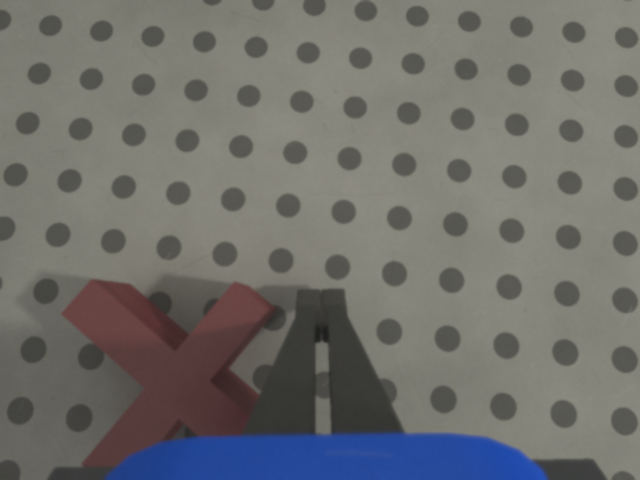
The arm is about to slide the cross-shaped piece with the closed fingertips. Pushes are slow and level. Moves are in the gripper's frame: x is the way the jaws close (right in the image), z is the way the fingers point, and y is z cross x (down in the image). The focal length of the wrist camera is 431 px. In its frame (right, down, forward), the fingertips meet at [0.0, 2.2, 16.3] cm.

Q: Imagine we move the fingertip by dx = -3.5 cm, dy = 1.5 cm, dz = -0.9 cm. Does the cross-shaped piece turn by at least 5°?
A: Yes.
